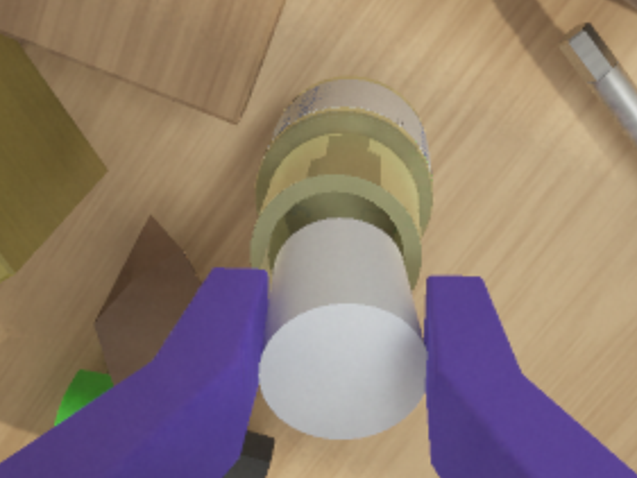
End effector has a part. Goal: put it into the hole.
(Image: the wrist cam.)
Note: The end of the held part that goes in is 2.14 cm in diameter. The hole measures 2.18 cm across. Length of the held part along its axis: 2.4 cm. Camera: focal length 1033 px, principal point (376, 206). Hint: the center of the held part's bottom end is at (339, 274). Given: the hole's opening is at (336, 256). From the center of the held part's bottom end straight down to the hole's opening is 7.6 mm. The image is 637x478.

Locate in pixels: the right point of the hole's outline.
(403, 265)
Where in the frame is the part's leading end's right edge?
(403, 279)
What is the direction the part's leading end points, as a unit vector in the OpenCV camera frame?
[-0.06, -0.49, 0.87]
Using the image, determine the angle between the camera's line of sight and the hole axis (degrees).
22
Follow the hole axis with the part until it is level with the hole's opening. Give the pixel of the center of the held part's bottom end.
(341, 256)
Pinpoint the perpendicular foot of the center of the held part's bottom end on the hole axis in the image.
(333, 274)
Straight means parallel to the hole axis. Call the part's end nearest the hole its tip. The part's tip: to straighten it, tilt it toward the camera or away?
Away, by 10°.
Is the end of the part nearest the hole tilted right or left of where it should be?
left
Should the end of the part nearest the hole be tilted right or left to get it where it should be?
right
